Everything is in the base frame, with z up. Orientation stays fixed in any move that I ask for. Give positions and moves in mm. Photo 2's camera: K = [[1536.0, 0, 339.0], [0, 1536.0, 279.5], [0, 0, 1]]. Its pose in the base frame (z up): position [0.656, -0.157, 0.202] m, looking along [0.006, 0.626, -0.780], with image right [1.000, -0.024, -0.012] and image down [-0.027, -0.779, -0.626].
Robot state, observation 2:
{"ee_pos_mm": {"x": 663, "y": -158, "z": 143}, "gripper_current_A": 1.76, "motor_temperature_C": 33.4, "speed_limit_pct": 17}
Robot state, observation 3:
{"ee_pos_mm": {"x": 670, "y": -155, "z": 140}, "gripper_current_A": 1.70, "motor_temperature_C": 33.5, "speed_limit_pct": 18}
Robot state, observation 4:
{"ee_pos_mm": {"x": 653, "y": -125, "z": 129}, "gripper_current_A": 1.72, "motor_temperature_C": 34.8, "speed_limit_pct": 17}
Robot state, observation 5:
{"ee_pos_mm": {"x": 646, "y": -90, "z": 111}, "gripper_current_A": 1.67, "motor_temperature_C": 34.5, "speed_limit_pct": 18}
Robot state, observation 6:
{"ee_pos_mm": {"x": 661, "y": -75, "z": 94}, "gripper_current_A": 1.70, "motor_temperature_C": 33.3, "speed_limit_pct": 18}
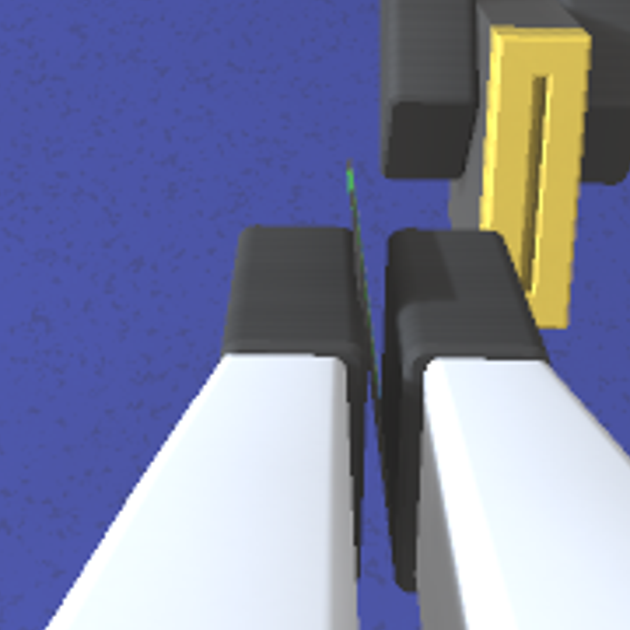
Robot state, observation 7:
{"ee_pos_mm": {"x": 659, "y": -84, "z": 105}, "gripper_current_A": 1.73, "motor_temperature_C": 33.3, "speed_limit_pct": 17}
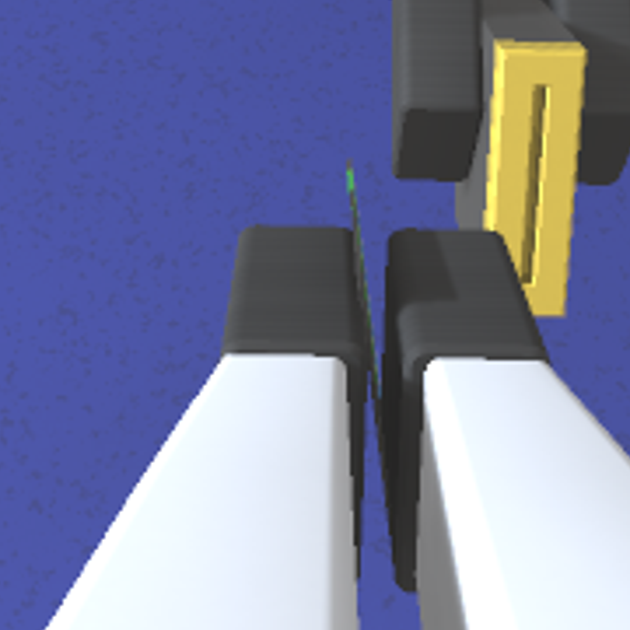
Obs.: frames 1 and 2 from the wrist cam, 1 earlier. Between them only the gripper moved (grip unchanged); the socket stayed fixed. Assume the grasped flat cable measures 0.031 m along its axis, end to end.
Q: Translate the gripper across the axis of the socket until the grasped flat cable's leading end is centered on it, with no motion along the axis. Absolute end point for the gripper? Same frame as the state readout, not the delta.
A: {"x": 678, "y": -84, "z": 104}
